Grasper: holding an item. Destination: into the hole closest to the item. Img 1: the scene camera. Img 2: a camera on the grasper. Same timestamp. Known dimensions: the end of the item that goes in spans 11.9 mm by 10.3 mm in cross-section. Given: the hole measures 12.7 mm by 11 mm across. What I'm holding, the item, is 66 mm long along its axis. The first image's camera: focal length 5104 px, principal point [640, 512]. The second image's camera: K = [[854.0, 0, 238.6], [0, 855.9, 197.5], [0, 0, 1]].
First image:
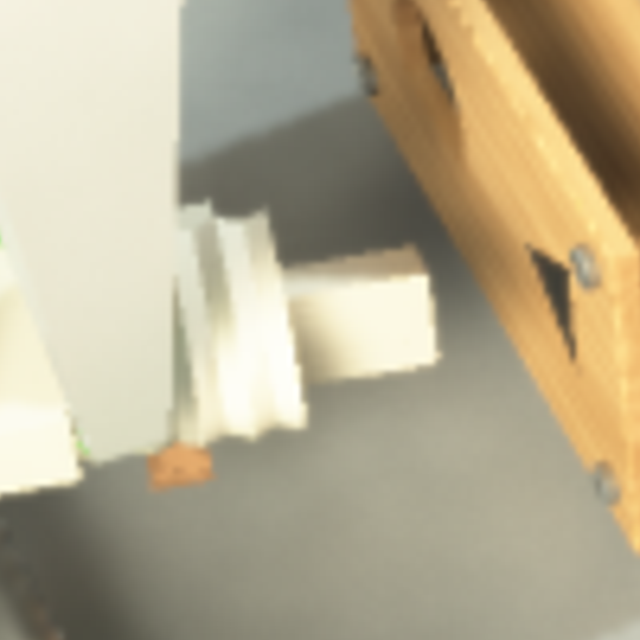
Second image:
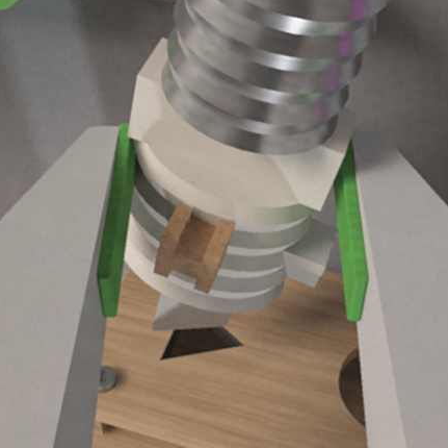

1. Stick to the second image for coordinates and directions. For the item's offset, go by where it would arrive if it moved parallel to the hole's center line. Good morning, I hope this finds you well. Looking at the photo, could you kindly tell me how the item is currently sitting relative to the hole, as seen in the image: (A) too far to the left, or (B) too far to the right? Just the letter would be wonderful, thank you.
A

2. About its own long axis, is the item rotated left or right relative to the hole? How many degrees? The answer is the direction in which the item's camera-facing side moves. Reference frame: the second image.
0°

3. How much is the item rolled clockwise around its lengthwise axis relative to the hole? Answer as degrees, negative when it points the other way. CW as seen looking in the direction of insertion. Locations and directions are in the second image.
0

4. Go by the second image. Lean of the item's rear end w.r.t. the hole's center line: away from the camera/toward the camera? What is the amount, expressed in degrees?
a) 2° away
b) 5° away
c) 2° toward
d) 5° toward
d

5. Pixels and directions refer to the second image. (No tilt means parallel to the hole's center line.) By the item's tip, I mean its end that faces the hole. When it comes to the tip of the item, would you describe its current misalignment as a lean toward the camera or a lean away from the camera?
Away

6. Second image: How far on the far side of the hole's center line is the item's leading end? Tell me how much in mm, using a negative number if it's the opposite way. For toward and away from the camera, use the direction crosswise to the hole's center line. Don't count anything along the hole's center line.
-5.2

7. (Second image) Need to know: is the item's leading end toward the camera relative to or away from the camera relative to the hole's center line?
Toward

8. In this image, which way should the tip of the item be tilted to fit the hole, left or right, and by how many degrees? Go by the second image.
Right, 11 degrees
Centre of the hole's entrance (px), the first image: [556, 294]
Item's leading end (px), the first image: [427, 294]
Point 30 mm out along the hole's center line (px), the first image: [266, 391]
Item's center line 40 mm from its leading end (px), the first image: [11, 366]
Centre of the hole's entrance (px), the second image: [197, 333]
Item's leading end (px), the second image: [185, 310]
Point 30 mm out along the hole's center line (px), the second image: [194, 208]
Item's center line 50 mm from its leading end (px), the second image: [260, 62]
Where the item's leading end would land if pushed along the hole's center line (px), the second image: [187, 359]
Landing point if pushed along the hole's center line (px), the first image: [552, 252]
